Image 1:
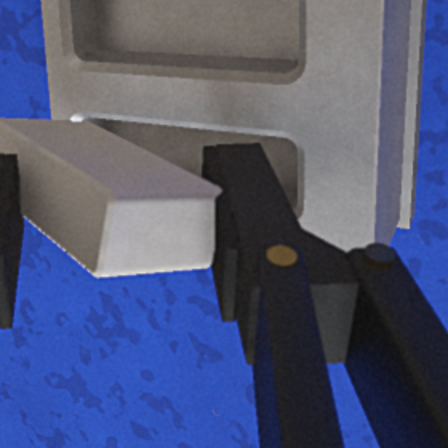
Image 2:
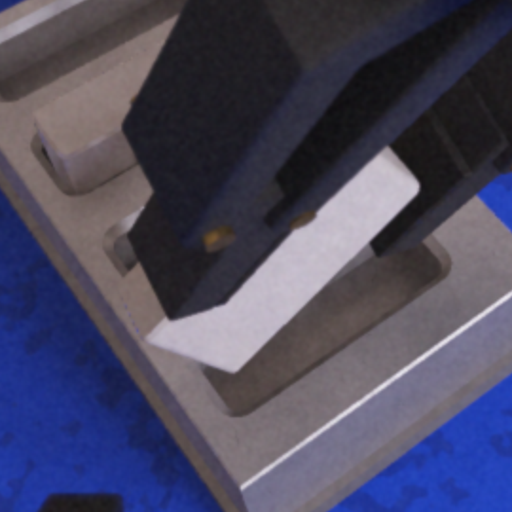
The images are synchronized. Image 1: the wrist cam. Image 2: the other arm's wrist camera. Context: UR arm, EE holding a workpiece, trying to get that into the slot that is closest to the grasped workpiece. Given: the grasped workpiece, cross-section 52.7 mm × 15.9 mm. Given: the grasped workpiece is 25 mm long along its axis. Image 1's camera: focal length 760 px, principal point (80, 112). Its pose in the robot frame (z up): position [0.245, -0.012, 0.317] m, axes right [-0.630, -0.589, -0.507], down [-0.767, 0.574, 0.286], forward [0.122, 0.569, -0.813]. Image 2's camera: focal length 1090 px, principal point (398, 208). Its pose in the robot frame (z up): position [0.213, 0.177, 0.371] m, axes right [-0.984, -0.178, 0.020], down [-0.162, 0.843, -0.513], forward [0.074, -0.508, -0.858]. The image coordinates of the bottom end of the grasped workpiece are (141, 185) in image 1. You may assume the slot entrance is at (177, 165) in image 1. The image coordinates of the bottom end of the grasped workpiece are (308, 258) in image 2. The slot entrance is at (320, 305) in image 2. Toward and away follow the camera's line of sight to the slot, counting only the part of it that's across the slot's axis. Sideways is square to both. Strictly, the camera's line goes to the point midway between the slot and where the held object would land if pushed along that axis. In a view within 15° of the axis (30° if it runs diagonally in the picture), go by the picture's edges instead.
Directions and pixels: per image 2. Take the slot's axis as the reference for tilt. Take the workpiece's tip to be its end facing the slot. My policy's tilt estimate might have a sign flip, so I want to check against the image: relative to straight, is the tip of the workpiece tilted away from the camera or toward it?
The tip is tilted away from the camera.
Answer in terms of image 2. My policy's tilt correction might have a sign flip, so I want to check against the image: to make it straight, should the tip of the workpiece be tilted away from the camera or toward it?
The tip should be tilted toward the camera.
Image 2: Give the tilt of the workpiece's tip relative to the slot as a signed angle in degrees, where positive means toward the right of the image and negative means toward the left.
+33°
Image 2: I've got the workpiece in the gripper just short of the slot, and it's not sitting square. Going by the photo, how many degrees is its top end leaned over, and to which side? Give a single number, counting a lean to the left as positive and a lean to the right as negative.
33°
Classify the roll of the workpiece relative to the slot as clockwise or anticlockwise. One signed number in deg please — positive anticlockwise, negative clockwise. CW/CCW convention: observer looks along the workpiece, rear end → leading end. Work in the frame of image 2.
-5
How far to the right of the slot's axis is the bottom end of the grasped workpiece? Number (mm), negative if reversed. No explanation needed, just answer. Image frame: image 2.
-1
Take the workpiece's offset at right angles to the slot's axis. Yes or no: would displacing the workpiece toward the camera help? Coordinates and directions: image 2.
Yes
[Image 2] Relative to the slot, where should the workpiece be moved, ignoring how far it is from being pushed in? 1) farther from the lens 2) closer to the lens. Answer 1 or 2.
2
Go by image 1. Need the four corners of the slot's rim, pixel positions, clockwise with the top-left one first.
(74, 118), (295, 141), (294, 218), (80, 184)
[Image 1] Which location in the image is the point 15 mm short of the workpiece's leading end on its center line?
(80, 186)
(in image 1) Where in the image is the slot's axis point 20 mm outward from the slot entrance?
(139, 197)
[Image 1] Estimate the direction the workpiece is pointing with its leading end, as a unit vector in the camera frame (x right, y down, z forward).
[0.86, 0.04, 0.51]
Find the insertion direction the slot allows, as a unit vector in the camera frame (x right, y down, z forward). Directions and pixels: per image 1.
[0.51, -0.29, 0.81]
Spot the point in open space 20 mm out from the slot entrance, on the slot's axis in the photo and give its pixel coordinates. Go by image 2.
(315, 260)
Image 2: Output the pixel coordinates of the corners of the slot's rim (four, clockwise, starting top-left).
(185, 347), (397, 208), (448, 265), (233, 413)
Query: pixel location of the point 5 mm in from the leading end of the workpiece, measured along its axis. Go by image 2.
(293, 250)
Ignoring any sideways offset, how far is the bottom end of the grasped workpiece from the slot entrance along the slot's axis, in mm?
18 mm
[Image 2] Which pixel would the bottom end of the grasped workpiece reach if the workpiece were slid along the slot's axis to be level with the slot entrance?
(313, 299)
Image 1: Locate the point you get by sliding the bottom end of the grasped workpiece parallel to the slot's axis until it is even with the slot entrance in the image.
(176, 156)
